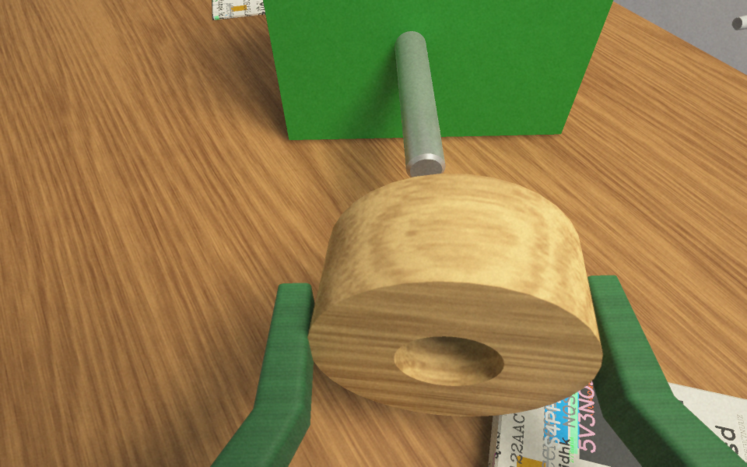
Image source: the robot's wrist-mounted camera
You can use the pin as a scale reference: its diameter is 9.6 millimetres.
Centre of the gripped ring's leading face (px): [449, 262]
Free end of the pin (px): [426, 170]
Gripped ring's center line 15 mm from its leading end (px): [448, 329]
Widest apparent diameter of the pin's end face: 32 px
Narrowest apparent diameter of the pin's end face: 22 px
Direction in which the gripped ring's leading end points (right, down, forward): [0.11, -0.76, 0.64]
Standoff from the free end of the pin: 30.1 mm
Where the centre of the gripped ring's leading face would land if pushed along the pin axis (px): [434, 156]
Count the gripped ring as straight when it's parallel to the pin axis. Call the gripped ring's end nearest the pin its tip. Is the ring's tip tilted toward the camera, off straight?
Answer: No.
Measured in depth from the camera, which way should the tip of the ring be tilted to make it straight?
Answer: Toward the camera
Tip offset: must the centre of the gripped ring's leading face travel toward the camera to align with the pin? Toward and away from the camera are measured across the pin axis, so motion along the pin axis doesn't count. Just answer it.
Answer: No
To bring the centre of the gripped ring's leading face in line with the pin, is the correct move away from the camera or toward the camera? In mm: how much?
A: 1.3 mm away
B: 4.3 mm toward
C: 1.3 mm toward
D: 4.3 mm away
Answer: D
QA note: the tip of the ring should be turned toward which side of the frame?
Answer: Left
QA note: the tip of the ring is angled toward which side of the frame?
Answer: Right
